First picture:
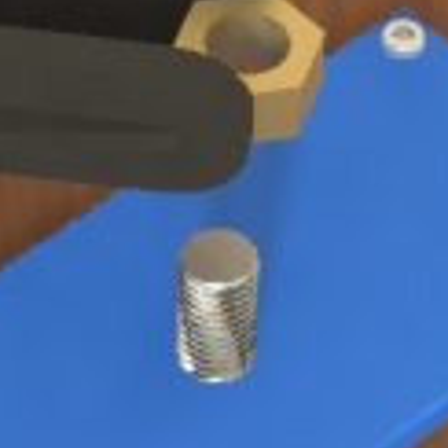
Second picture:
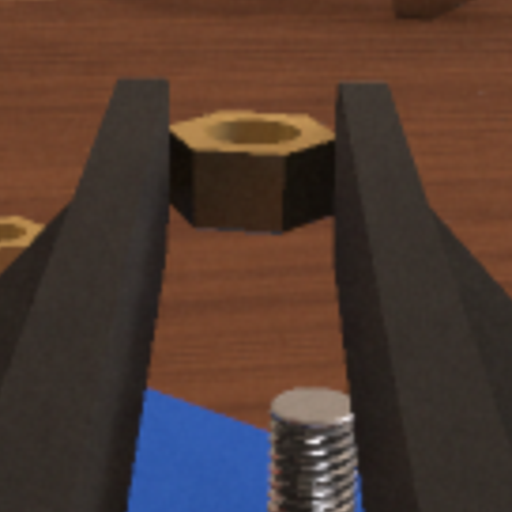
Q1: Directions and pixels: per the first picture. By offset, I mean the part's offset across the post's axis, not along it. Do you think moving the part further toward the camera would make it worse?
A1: No

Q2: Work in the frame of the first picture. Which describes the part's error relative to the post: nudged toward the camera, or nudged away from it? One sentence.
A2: It's nudged away from the camera.

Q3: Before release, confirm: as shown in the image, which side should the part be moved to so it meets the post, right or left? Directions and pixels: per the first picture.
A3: Left

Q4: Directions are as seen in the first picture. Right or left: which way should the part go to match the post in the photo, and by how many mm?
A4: Left, 2.7 mm
